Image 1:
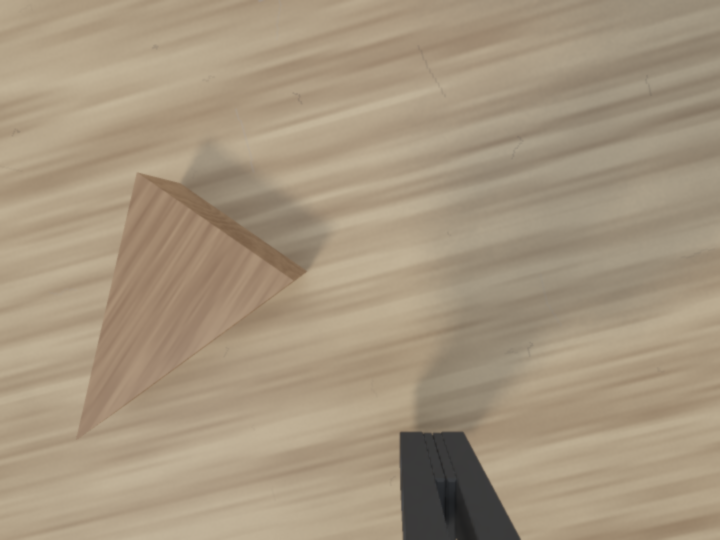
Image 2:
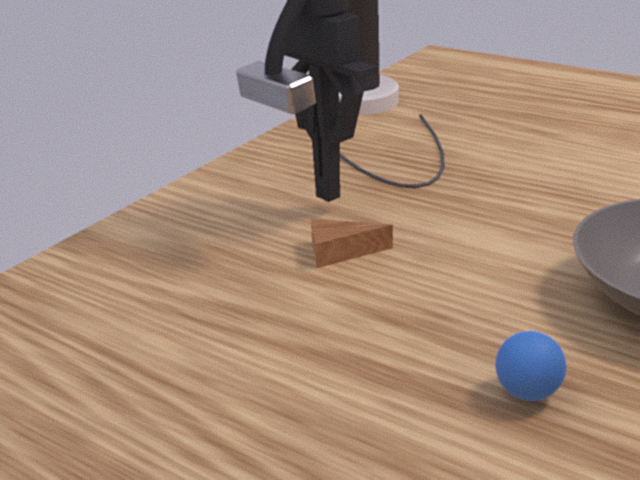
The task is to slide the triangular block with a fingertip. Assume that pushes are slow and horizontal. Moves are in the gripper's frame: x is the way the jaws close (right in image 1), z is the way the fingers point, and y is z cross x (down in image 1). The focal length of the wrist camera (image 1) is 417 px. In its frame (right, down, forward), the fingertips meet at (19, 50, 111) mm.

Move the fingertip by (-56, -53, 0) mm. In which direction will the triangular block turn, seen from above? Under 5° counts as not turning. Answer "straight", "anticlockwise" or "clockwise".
anticlockwise

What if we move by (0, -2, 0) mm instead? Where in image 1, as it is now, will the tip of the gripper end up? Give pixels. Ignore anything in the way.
(431, 451)

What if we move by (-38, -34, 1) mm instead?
(287, 331)

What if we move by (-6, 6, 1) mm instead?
(408, 476)

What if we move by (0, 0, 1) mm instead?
(431, 455)
